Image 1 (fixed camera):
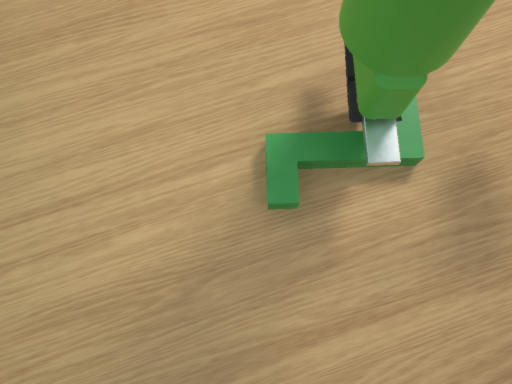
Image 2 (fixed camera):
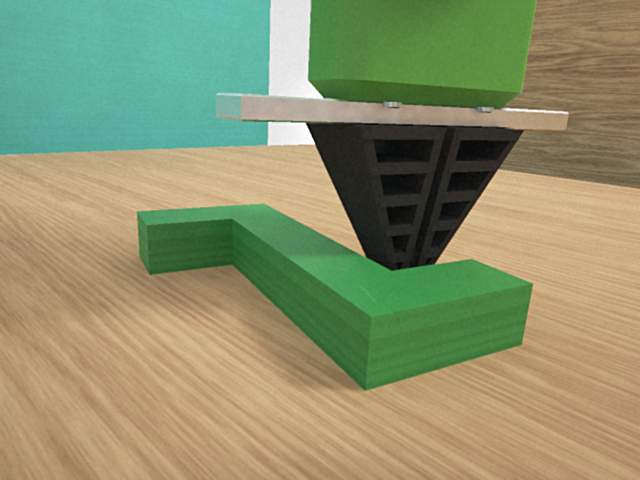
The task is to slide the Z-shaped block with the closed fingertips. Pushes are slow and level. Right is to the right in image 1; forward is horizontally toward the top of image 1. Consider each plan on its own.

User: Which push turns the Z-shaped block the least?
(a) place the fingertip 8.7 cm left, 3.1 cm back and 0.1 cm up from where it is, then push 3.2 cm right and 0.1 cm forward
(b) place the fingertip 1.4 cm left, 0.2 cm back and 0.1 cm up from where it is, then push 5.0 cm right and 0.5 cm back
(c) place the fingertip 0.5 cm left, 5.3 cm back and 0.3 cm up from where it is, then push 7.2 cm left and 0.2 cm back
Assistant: (a)

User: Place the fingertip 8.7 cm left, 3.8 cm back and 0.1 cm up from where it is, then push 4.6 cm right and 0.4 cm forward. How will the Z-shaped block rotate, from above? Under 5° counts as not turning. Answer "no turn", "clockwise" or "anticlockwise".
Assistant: no turn

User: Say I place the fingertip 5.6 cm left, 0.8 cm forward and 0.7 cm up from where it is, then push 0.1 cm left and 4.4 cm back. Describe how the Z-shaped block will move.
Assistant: It slides, and turns counterclockwise by about 15° (seen from above).
